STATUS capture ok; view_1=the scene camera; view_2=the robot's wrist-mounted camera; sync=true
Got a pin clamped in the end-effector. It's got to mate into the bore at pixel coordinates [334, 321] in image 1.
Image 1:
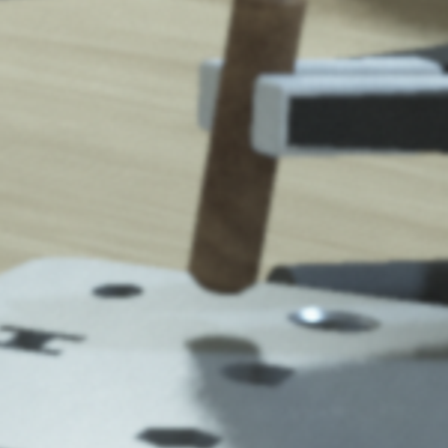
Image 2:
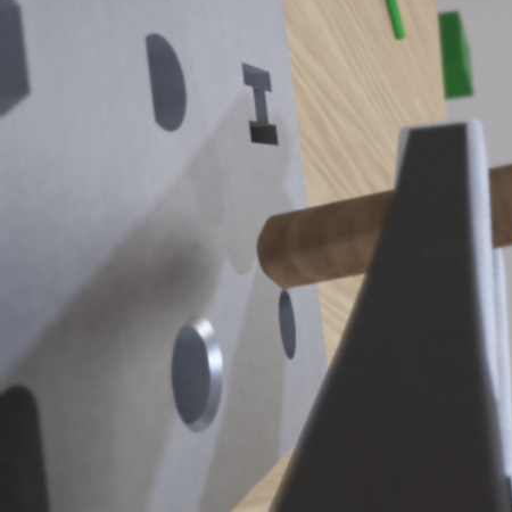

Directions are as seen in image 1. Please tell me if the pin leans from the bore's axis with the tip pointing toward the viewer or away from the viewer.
Away
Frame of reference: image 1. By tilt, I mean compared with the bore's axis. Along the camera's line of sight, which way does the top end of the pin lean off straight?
Toward the camera
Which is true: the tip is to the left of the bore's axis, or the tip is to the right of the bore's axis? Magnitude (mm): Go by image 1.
Left, 15 mm
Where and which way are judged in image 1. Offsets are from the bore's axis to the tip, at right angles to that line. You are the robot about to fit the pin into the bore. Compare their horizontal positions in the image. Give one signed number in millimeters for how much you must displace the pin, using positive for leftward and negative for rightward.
-15 mm
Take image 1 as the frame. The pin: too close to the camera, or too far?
Too close
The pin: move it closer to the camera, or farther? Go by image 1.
Farther
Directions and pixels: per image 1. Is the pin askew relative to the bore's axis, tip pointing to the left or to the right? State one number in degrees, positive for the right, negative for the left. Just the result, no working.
-5.7
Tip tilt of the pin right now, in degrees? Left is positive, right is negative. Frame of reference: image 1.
+5.7°
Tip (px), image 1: x=220, y=287
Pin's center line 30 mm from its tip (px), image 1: x=258, y=65
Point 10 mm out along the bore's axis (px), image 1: x=339, y=247
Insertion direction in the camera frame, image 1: [-0.07, 0.98, 0.17]
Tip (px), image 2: x=269, y=254
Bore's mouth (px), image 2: x=198, y=373
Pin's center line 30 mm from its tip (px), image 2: x=499, y=207
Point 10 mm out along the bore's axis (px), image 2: x=285, y=364
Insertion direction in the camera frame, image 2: [-0.98, 0.13, 0.12]
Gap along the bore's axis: 5 mm
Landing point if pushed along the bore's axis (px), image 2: x=230, y=258
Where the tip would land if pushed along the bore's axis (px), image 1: x=217, y=325
